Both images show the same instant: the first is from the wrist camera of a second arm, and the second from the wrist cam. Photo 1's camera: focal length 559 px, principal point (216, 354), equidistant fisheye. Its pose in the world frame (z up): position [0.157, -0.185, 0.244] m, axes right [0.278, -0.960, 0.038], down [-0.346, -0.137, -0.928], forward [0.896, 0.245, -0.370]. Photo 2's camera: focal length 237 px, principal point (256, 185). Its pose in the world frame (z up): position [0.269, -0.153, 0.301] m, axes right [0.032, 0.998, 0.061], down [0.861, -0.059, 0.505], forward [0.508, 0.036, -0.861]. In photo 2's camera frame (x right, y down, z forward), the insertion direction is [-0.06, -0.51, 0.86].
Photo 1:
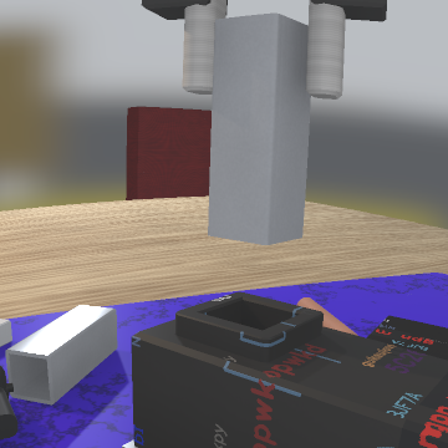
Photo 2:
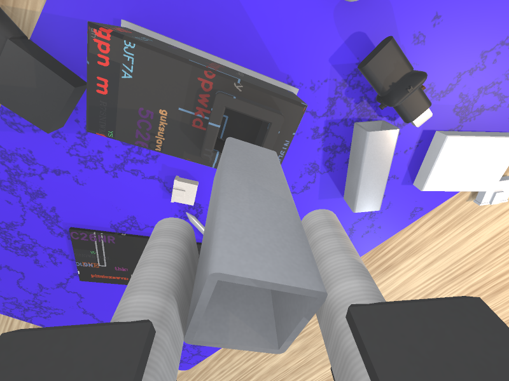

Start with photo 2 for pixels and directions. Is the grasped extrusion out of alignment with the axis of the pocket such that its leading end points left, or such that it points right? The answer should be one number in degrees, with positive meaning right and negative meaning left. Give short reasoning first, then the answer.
Leading end at (244, 167)
50 mm back along its center line: (250, 272)
If it were straight, that would be at (249, 273)
The difference has a component of 0.9 px right
At about 4.82 px/mm, that's 0.9 / 4.82 = 0.2 mm
Its back end leans asin(0.2 / 50) = 0° that way
=> 0
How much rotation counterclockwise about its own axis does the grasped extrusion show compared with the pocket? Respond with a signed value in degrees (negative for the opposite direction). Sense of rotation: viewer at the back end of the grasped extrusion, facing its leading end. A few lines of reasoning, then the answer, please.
Across its leading end, its midline runs from (219, 160) to (268, 174)
Matched to the pocket, that would run from (219, 160) to (268, 174)
So it's rolled about 0°
=> 0
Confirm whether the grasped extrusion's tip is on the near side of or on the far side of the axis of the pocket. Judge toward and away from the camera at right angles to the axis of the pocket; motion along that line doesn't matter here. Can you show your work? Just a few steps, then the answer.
Photo 2: leading end at (244, 167), pocket at (241, 137)
Photo 1: leading end at (255, 236), pocket at (251, 312)
Let g be the gap along the axis, d the offset away from photo 2's camera, and s the offset to the right in photo 2
s ≈ 1.2 mm
In photo 2 it looks 11.3 mm out along the axis: 0.33 g + 0.95 d - 0.02 s = 11.3
In photo 1 it looks 21.4 mm out along the axis: 0.96 g + 0.29 d + 0.07 s = 21.4
Solving: g = 20.8 mm, d = 4.7 mm
=> Far side
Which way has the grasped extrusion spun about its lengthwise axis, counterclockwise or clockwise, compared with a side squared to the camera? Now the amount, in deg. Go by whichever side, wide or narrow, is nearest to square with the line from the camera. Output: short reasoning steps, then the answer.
Across its leading end, its midline runs from (219, 160) to (268, 174)
Square to the camera, that would run from (218, 168) to (270, 166)
So it's rolled about 21° clockwise
=> 21 degrees clockwise
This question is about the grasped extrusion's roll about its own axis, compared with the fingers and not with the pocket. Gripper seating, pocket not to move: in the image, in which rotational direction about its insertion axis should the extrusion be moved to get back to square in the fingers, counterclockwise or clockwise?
Counterclockwise
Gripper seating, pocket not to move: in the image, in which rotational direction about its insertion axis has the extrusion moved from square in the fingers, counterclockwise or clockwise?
Clockwise
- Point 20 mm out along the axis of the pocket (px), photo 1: (255, 242)
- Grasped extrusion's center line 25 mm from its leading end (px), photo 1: (260, 147)
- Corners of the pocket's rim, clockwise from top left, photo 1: (200, 312), (242, 297), (301, 312), (261, 329)
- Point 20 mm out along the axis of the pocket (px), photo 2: (241, 155)
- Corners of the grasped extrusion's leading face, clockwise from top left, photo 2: (227, 135), (278, 152), (259, 194), (212, 181)
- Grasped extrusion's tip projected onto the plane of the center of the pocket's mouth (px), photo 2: (243, 147)
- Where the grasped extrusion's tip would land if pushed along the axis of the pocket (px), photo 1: (251, 306)
